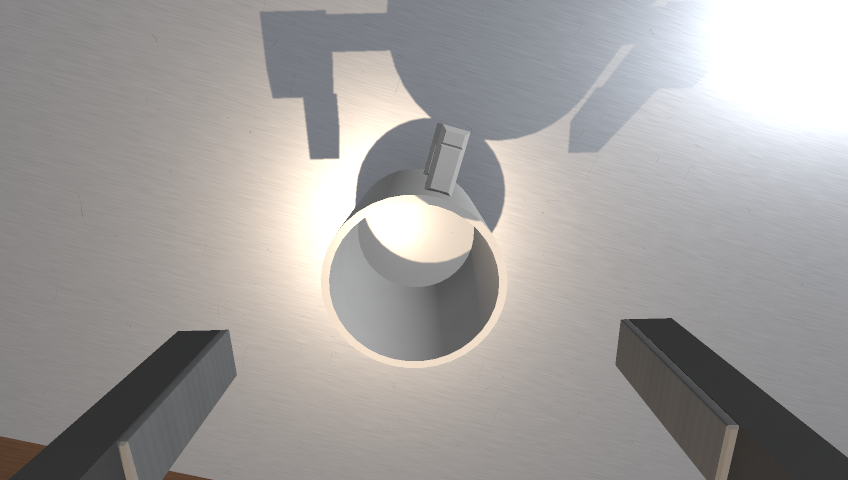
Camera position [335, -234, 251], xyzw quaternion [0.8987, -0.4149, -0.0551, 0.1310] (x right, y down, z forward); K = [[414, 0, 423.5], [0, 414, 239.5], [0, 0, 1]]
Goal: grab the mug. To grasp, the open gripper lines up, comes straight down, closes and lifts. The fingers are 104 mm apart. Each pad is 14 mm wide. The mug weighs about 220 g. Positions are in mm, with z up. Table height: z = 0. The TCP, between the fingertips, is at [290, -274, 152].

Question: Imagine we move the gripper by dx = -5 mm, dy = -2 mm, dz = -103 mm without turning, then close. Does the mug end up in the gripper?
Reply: Yes.

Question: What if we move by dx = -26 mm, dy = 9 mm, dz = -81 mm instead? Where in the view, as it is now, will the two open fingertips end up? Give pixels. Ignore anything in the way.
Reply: [260, 284] and [482, 278]
